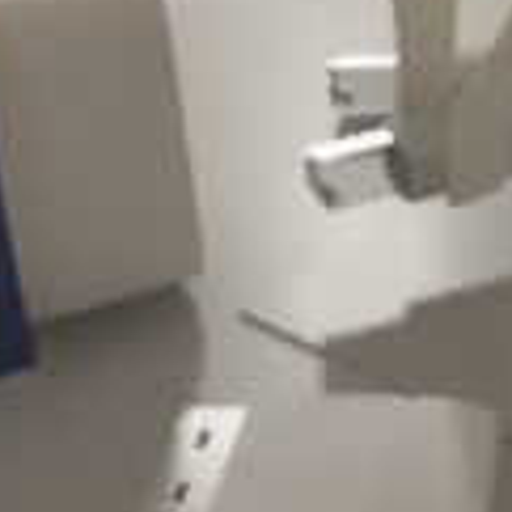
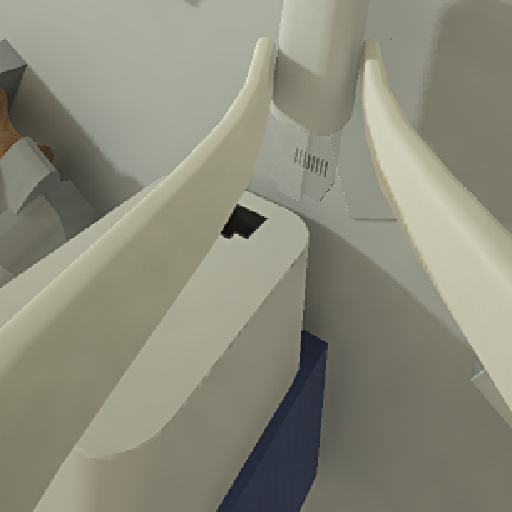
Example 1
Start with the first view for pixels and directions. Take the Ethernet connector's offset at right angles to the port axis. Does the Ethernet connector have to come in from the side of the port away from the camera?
No
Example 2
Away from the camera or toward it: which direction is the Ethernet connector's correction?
Away from the camera.
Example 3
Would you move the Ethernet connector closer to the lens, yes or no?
No
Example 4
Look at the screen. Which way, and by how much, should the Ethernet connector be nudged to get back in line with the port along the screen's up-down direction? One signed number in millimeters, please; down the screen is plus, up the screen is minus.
-2.9 mm
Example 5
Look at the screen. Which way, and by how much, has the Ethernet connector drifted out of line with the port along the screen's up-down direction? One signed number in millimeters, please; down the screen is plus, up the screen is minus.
+2.9 mm
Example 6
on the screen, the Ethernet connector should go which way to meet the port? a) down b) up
b
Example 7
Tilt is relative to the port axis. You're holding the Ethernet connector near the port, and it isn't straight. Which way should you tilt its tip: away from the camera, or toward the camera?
toward
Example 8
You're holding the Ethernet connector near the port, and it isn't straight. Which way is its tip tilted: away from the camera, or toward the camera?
away
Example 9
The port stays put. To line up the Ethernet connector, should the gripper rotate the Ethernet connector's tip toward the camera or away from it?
Rotate the tip 4.3° toward the camera.
